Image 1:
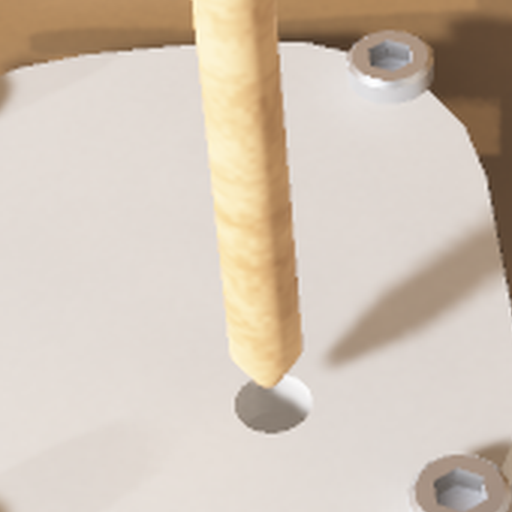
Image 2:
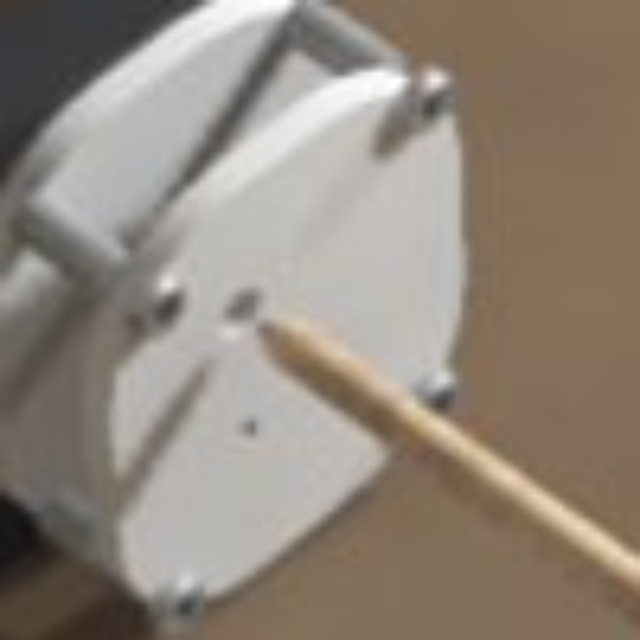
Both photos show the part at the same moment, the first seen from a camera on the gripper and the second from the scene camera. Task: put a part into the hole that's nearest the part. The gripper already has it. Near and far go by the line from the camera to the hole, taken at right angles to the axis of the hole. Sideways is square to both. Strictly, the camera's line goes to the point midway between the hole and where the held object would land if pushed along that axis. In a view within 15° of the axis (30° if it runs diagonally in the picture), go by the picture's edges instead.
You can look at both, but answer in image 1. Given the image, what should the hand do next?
It's lined up and straight, so push it straight in.
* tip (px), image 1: (268, 376)
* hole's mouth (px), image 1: (273, 403)
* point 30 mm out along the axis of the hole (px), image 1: (240, 59)
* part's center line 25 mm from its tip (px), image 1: (242, 90)
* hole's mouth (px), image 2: (241, 311)
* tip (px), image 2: (263, 325)
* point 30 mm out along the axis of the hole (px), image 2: (482, 483)
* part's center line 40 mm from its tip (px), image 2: (588, 558)
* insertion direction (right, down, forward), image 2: [-0.73, -0.45, 0.52]
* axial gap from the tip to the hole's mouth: 2.6 mm
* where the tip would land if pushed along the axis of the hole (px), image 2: (242, 310)
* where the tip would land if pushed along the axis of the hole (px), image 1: (271, 403)
